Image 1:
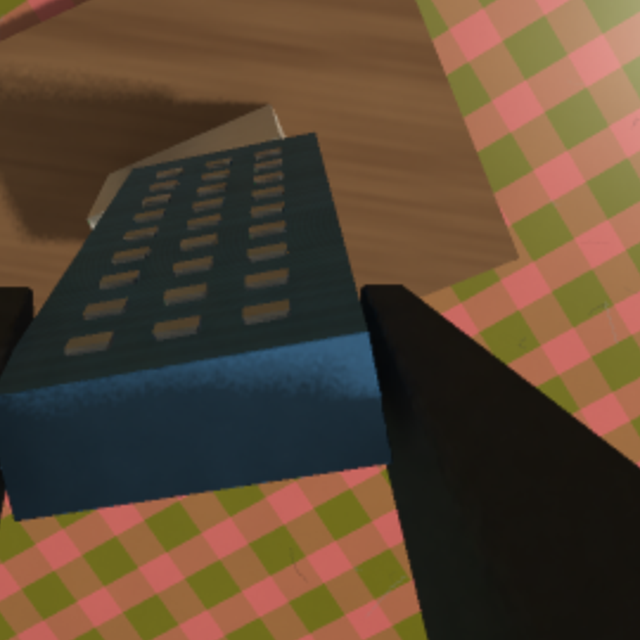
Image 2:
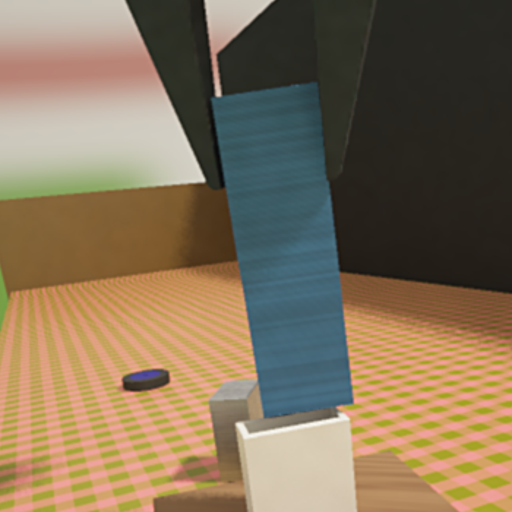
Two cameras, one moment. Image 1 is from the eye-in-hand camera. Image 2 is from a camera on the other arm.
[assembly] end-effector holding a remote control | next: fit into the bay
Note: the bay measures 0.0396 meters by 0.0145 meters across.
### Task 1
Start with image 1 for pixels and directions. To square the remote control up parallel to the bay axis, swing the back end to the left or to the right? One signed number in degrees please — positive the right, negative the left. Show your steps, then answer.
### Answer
Leading end at (229, 182)
50 mm back along its center line: (218, 242)
If it were straight, that would be at (231, 246)
The difference has a component of 12.6 px to the left
At about 6.09 px/mm, that's 12.6 / 6.09 = 2.1 mm
Its back end leans asin(2.1 / 50) = 2° that way, so its leading end points to the right
=> +2
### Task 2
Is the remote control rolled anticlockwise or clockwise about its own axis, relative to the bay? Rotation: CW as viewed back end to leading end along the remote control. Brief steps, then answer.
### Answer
Across its leading end, its midline runs from (140, 199) to (321, 163)
Matched to the bay, that would run from (145, 217) to (316, 145)
So it's rolled about 12° clockwise
=> Clockwise
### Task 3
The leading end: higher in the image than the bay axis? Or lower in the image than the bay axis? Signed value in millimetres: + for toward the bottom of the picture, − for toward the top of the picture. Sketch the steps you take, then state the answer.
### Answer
Leading end at (229, 182), bay at (201, 219)
Gap along the axis ≈ 2.9 mm
Pushed straight in, it lands at (229, 179)
Its miss has a component of 41.3 px toward the top of the picture
Scale that way ≈ 4.57 px/mm
Offset = 41.3 / 4.57 = 9.0 mm
=> -9.0
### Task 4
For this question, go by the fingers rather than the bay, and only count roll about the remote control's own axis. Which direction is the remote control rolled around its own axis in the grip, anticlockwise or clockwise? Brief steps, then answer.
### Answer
Across its leading end, its midline runs from (140, 199) to (321, 163)
Square in the fingers, that would run from (137, 181) to (323, 182)
So it's rolled about 12° anticlockwise
=> Anticlockwise
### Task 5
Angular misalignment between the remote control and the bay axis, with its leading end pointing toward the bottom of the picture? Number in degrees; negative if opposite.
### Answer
+1
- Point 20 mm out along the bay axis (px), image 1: (198, 245)
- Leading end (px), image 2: (307, 406)
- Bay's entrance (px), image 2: (291, 420)
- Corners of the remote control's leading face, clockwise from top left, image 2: (263, 408), (350, 395), (354, 404), (263, 417)
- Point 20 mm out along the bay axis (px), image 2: (286, 375)
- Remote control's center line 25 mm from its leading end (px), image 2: (300, 350)
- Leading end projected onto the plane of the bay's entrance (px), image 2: (308, 412)
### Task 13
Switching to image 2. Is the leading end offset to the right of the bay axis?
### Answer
Yes
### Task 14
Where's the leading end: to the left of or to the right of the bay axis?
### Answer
Right
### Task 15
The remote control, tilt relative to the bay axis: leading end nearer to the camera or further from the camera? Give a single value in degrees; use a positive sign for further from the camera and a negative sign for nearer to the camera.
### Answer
-1
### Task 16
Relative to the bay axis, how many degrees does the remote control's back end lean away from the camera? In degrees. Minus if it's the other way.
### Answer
+1
